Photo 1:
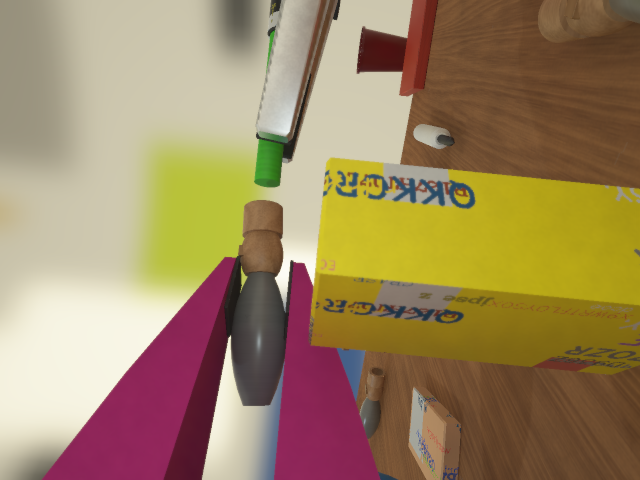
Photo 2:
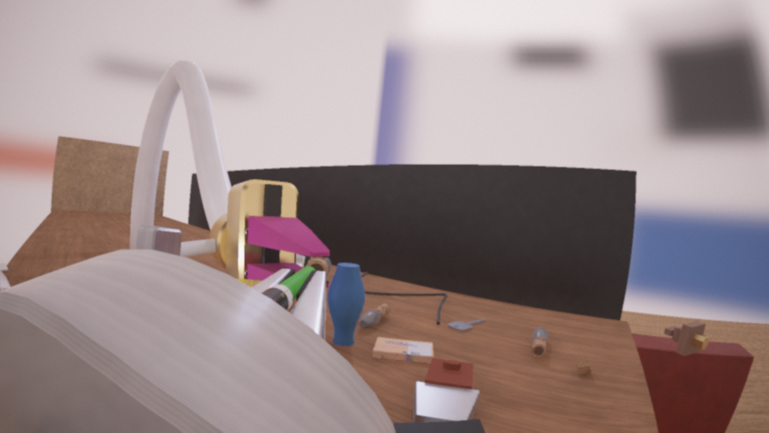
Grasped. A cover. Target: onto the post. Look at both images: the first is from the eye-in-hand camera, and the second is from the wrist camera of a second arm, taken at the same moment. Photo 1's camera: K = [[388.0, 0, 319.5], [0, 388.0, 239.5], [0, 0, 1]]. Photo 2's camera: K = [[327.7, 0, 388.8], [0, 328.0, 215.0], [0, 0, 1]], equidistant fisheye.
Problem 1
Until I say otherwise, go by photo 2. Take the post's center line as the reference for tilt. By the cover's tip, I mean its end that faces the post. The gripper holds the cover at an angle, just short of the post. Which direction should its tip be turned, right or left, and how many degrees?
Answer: Left, 7 degrees

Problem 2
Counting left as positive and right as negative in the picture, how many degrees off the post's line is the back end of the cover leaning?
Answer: 7°

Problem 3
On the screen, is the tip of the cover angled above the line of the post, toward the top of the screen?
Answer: Yes

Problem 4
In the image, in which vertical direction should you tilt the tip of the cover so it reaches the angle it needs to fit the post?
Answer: Down

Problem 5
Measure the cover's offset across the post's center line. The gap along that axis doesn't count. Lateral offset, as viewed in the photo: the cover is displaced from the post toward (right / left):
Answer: Right

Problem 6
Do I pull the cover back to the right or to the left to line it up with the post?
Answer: left
